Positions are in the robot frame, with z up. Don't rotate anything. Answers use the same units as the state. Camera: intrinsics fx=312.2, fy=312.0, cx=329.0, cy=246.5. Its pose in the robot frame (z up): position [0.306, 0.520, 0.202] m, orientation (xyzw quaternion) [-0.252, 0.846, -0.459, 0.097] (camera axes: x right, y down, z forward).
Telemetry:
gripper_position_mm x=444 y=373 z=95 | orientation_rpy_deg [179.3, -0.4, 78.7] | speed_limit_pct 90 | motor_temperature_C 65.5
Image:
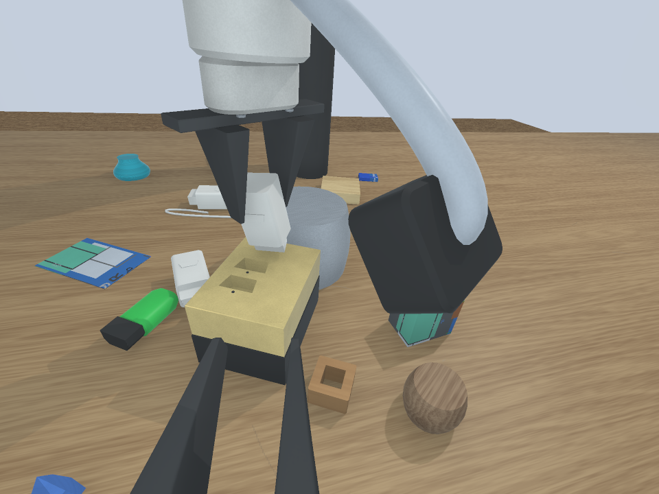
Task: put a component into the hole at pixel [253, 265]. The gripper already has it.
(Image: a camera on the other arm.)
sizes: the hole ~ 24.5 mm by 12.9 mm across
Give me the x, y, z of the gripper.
x=444 y=373 z=95

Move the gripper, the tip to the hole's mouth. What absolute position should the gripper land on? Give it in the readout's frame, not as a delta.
x=445 y=395 z=90
